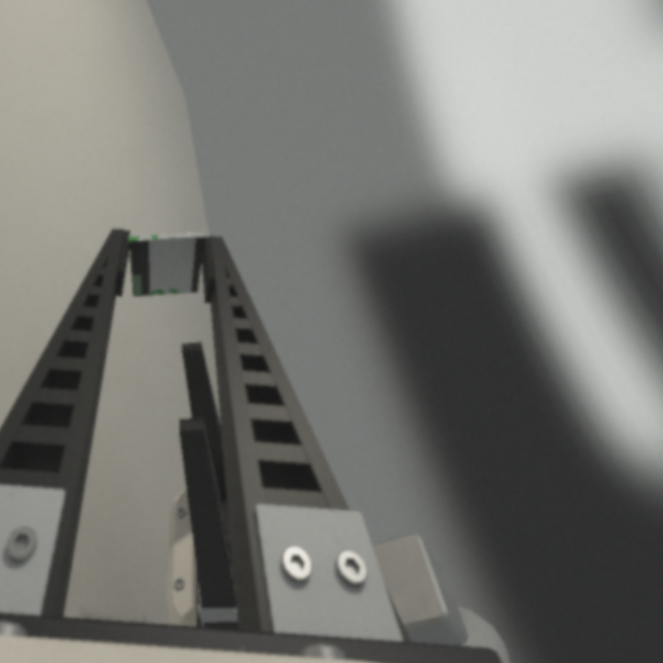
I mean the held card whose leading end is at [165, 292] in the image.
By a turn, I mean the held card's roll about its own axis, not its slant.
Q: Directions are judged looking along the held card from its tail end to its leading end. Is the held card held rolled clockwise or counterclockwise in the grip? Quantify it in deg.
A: 8° counterclockwise
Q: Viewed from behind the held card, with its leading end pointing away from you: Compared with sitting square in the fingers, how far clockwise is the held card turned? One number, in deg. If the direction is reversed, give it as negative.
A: -8
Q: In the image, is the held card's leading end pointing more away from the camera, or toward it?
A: Away
